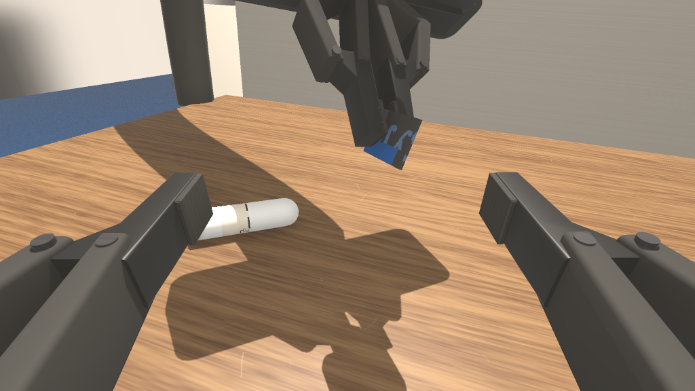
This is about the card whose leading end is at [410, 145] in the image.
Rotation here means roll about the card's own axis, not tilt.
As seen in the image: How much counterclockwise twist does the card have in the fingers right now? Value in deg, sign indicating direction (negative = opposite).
-16
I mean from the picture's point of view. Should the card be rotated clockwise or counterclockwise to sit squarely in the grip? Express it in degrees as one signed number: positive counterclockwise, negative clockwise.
+16
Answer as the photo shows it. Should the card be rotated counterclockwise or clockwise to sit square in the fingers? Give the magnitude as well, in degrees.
counterclockwise, 16 degrees
